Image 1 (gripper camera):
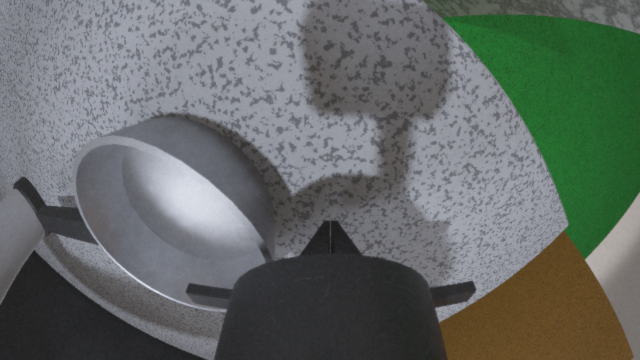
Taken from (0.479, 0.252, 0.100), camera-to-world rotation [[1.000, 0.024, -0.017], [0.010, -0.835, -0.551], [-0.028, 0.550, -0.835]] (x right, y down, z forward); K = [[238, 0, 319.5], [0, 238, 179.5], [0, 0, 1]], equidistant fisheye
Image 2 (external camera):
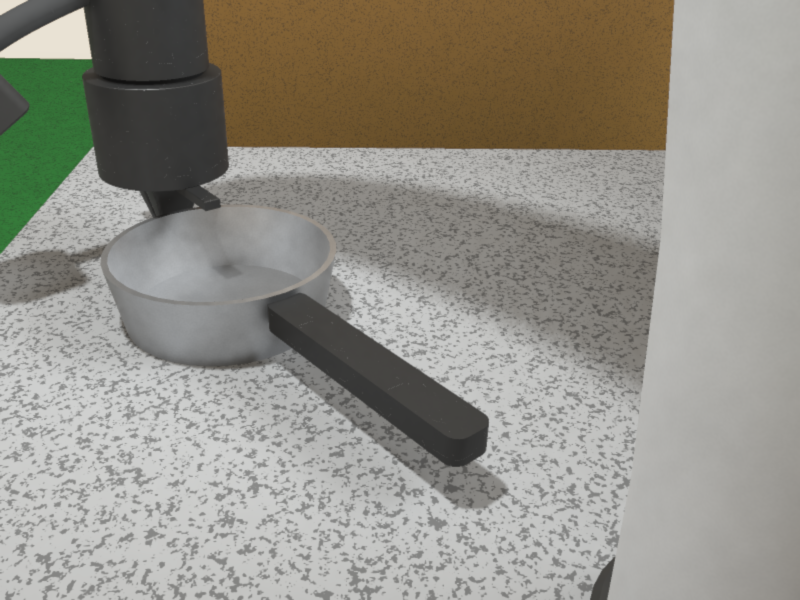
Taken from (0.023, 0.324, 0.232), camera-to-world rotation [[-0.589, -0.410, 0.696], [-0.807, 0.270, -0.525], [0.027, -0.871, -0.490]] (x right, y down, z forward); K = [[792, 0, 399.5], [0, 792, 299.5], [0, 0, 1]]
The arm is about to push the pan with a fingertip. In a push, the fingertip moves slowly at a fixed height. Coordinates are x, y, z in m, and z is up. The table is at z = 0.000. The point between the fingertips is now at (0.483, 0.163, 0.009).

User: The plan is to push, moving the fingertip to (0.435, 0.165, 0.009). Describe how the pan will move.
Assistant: It slides along with almost no turn.

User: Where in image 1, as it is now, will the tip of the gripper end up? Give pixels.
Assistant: (242, 218)

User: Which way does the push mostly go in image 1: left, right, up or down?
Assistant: left

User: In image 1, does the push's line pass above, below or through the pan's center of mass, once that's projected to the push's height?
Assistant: Through it

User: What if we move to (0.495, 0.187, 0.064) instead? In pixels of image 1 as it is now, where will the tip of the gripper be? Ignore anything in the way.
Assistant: (372, 293)

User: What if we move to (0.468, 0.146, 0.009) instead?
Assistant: (303, 244)
